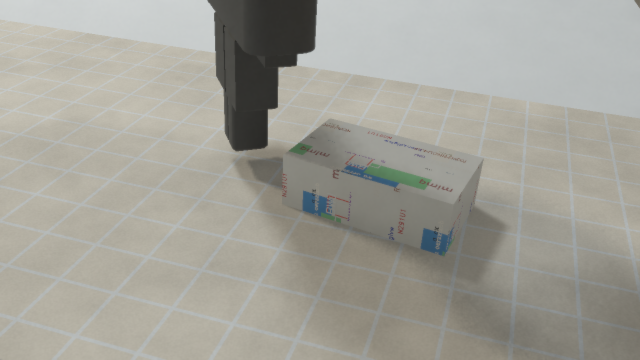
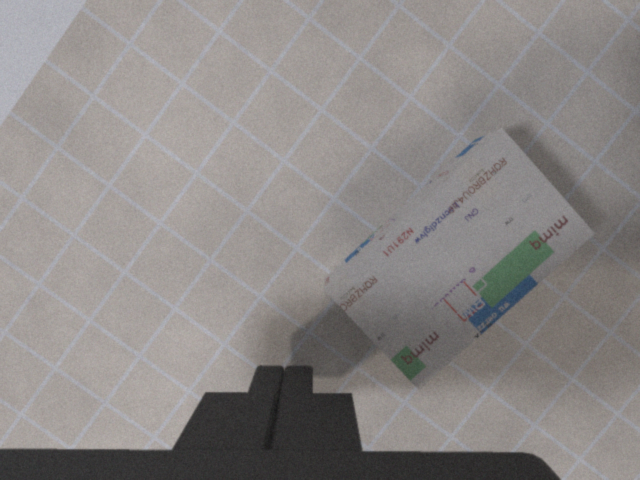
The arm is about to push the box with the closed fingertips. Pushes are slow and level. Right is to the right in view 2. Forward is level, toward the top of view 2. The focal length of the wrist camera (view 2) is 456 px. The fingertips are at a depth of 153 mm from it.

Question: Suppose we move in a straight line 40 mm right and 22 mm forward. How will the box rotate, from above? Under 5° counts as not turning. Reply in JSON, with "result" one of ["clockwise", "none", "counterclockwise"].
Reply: {"result": "counterclockwise"}
